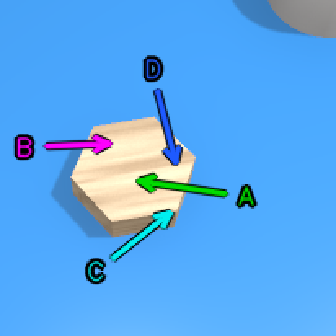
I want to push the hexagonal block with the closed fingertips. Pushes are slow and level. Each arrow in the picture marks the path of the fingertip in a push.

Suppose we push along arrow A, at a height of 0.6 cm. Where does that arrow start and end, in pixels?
From [224, 193] to [140, 181]

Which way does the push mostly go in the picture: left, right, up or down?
left

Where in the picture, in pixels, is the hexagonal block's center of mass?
[133, 176]

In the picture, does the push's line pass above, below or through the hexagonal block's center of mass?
Through it

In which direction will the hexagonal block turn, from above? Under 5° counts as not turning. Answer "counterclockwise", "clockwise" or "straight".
straight
